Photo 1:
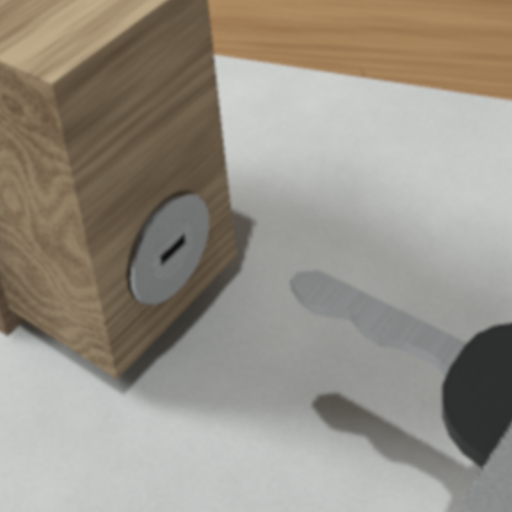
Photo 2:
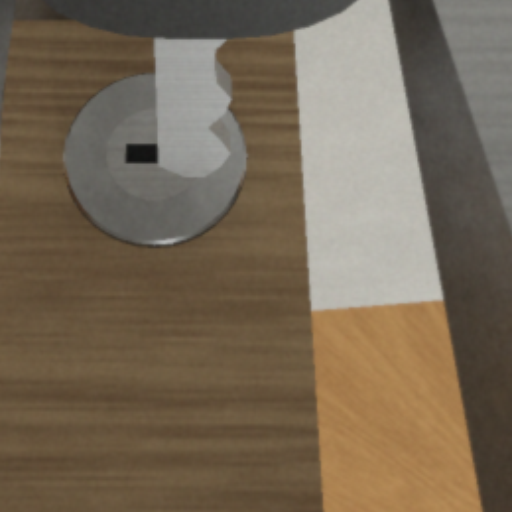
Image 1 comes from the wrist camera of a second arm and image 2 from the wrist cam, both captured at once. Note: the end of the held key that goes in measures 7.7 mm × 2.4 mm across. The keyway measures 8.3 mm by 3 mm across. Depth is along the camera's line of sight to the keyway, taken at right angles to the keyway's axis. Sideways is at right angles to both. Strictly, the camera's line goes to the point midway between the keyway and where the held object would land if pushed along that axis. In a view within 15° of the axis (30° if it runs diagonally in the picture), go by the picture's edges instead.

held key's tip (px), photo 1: [293, 280]
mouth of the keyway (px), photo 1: [172, 249]
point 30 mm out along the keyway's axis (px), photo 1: [288, 310]
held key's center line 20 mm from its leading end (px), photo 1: [390, 329]
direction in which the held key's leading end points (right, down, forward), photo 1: [-0.77, -0.27, 0.58]
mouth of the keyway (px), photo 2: [154, 153]
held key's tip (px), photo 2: [194, 166]
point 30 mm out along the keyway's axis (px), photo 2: [151, 54]
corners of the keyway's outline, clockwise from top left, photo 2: [125, 143], [184, 143], [184, 163], [125, 163]
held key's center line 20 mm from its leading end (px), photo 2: [196, 84]
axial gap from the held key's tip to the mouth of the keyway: 35.6 mm
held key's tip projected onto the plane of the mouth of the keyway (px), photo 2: [191, 270]
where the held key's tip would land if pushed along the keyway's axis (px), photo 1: [148, 206]
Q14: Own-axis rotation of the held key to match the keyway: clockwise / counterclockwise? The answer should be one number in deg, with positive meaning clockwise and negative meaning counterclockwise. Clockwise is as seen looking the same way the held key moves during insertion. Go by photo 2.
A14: 0
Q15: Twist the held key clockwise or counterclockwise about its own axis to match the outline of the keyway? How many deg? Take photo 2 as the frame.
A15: 0 deg
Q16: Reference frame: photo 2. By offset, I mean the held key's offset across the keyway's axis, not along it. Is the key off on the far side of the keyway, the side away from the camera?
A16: No
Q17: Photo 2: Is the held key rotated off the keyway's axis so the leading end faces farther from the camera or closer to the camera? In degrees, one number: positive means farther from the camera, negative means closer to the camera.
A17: 0
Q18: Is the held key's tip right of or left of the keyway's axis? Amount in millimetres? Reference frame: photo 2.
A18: 4.8 mm right
